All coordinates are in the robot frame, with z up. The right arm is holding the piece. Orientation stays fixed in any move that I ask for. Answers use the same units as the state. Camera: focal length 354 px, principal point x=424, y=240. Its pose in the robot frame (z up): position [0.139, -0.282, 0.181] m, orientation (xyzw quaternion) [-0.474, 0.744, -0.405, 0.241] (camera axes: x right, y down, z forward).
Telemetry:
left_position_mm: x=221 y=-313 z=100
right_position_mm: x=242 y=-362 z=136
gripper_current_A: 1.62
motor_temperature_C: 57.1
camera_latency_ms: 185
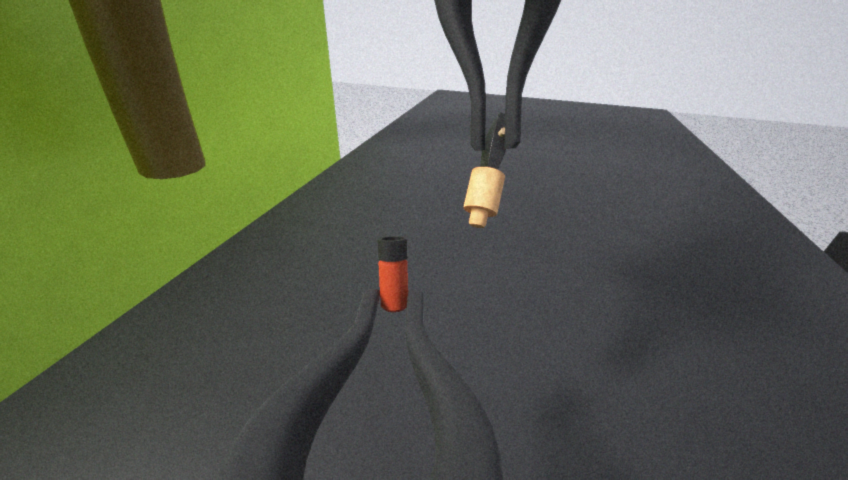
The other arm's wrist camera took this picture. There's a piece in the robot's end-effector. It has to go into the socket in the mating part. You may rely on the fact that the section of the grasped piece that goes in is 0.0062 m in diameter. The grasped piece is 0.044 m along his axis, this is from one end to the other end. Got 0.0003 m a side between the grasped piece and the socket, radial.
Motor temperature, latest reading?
57.1 C

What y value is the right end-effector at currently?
-362

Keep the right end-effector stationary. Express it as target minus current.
x=0 y=0 z=0
